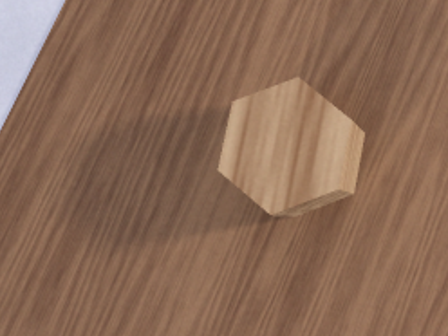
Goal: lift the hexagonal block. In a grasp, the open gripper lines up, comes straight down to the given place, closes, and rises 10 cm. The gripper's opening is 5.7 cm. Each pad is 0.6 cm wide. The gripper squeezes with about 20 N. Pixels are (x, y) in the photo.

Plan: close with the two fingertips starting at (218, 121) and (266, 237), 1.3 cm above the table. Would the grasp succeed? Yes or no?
No
